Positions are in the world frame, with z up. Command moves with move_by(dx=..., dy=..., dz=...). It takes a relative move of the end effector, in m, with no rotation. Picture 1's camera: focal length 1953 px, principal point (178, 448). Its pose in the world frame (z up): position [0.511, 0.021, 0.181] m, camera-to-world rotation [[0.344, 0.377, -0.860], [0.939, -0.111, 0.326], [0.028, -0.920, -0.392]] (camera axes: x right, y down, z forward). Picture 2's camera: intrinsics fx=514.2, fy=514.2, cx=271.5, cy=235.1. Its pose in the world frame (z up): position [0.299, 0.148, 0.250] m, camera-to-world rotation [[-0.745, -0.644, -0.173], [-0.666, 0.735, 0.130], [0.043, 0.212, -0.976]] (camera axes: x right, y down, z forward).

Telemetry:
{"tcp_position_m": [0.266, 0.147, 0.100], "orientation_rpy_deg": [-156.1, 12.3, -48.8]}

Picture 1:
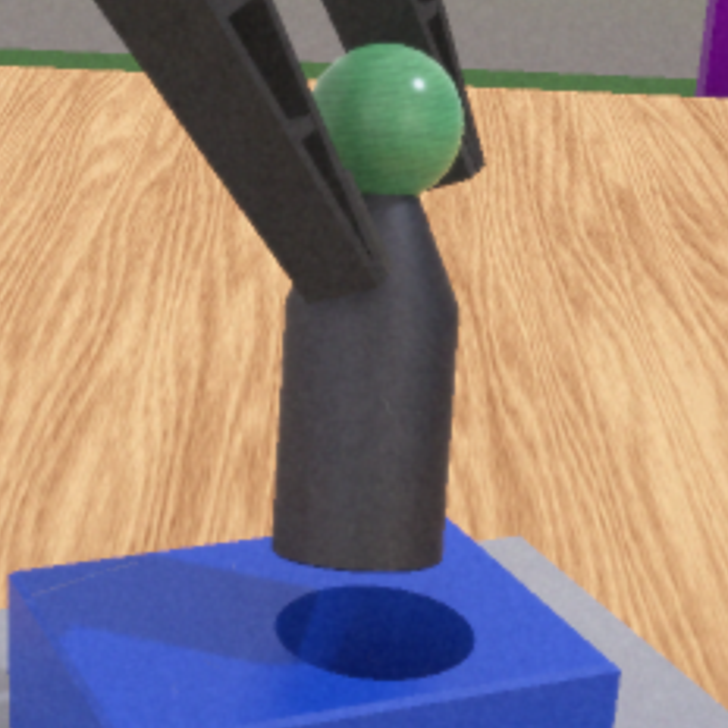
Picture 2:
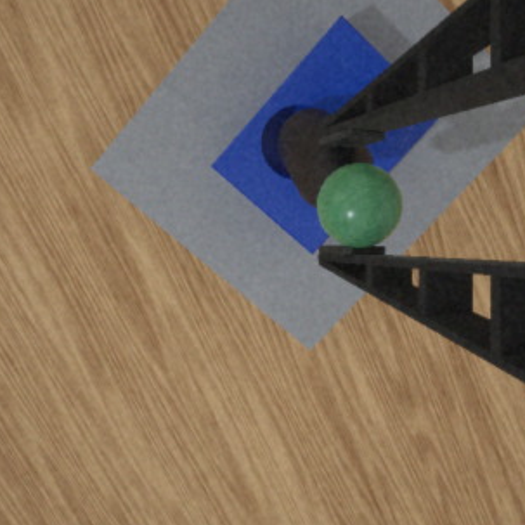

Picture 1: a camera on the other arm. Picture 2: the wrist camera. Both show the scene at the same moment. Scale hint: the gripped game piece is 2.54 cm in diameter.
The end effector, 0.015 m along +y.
move_by(dx=0.000, dy=0.015, dz=0.000)

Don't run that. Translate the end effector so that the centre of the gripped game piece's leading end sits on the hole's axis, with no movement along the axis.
move_by(dx=0.002, dy=0.003, dz=0.000)
